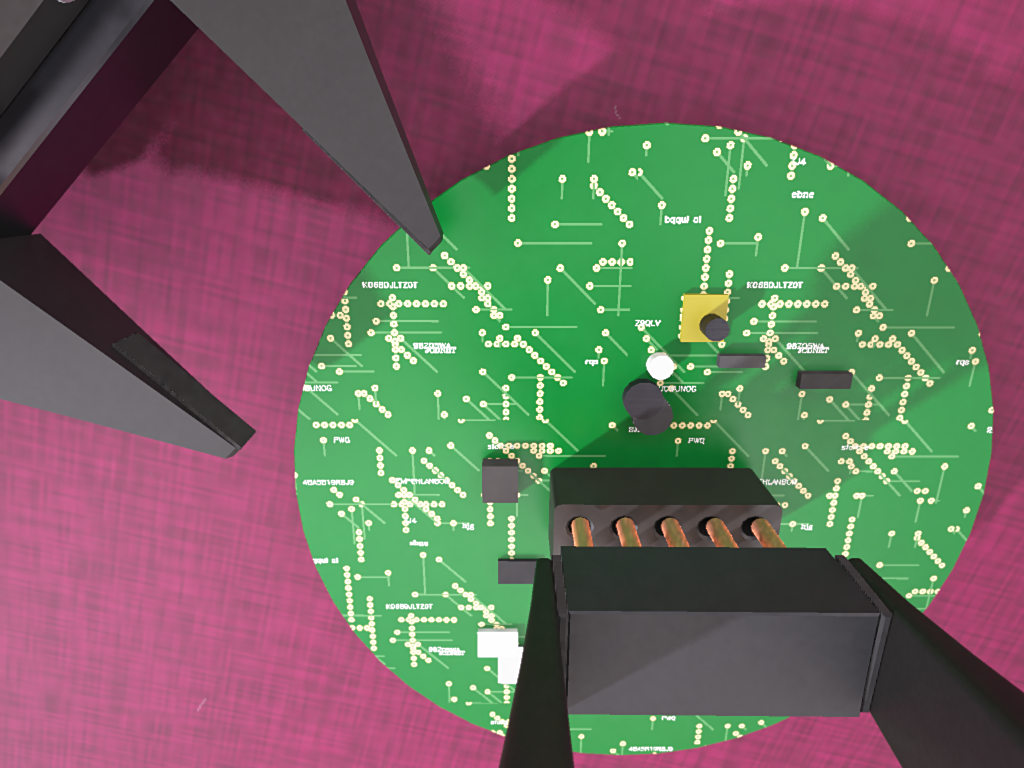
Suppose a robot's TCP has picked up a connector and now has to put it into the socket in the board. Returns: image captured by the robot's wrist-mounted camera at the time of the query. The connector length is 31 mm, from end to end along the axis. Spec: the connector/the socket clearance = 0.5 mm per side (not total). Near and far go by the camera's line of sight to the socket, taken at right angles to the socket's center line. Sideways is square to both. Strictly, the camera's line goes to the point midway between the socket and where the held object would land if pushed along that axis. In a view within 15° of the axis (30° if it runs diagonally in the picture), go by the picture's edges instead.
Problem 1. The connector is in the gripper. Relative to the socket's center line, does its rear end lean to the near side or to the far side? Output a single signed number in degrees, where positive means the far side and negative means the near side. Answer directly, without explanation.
-2
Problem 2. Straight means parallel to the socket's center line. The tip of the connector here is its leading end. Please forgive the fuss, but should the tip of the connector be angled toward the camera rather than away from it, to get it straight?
Yes
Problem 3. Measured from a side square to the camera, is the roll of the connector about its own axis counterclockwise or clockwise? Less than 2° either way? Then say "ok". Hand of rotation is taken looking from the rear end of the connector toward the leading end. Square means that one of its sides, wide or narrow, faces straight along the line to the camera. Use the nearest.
Clockwise
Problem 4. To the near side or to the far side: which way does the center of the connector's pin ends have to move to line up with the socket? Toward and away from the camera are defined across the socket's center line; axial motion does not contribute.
Far side
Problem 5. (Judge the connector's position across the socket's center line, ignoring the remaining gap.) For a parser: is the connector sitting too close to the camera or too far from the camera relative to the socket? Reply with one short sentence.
It is too close to the camera.
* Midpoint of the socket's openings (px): (665, 546)
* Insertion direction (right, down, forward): [0.00, -0.33, 0.94]
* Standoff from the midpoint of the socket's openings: 3.1 mm
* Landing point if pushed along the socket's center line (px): (664, 536)
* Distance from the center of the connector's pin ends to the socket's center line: 2.3 mm
